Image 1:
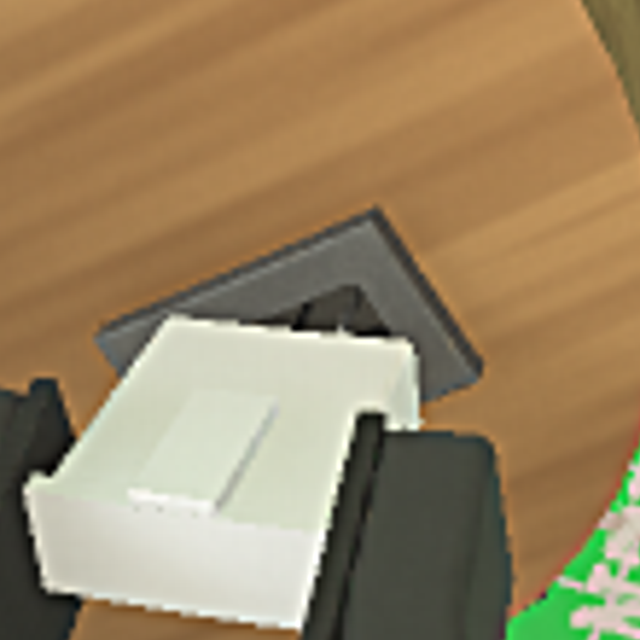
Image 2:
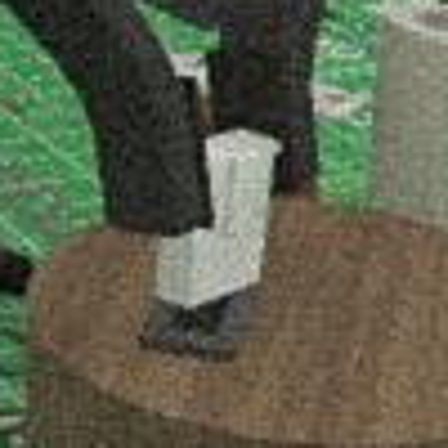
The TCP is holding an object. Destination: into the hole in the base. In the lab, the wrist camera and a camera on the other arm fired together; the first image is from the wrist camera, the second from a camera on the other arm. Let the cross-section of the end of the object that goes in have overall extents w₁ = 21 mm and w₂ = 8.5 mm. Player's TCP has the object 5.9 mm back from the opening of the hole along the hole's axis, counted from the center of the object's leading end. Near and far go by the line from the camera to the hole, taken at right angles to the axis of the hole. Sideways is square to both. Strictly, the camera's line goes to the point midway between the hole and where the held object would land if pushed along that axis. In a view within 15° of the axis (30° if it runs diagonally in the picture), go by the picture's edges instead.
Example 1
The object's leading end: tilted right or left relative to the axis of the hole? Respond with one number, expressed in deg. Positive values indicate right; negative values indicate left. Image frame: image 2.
-2

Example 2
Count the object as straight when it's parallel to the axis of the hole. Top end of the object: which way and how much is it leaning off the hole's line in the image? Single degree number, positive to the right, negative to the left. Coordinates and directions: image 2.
2°

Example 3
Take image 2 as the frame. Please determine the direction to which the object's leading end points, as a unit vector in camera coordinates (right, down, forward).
[-0.03, 0.92, 0.38]

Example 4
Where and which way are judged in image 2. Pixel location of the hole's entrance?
[202, 307]

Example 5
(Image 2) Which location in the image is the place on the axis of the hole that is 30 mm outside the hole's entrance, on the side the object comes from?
[212, 156]

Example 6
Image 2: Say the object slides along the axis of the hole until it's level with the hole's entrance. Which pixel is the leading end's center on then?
[205, 317]

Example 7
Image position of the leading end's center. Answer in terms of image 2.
[207, 287]

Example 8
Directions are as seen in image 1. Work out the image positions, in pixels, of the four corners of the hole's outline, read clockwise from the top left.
[154, 364], [355, 280], [411, 363], [210, 443]

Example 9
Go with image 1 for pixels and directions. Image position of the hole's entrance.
[280, 365]

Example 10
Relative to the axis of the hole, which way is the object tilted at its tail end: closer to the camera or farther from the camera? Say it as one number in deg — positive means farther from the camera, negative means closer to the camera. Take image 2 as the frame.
2

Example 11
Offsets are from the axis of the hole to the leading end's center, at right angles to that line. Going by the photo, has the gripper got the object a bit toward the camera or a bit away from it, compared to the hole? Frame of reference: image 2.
A bit toward the camera, 4 mm.

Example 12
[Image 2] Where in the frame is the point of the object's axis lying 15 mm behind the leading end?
[215, 211]

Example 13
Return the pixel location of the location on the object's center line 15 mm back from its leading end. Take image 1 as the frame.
[235, 471]

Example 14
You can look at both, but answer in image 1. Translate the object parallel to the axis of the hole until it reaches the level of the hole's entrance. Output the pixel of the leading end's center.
[309, 336]

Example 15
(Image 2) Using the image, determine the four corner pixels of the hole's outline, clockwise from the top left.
[191, 281], [235, 287], [214, 335], [167, 327]

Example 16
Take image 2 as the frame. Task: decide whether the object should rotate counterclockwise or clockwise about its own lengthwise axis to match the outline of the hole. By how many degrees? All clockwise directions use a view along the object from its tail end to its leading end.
28° counterclockwise

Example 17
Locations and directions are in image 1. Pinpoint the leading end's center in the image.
[292, 372]
